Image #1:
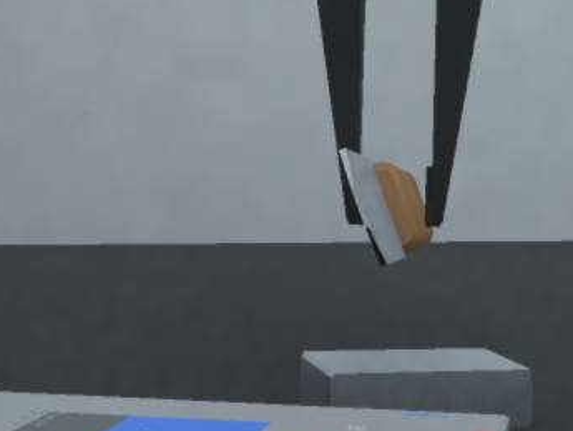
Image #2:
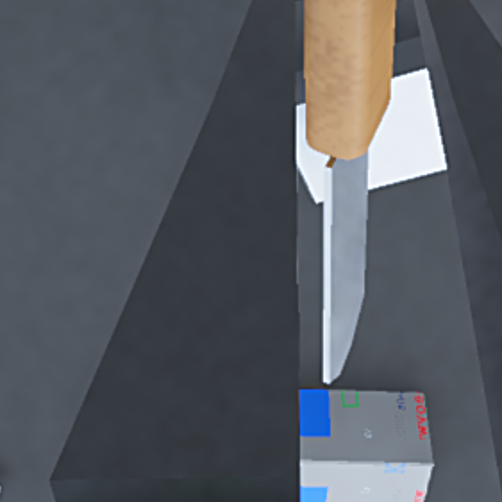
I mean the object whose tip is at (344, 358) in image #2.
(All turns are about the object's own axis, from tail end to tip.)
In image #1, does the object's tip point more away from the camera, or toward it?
toward

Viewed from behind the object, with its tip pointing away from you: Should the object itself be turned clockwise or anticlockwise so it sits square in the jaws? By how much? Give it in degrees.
anticlockwise, 21 degrees

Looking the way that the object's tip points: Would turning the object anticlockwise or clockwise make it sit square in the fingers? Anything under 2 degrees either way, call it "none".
anticlockwise

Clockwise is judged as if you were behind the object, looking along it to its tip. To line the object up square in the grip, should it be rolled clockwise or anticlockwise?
anticlockwise

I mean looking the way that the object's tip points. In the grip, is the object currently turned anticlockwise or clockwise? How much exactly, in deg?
clockwise, 21 degrees
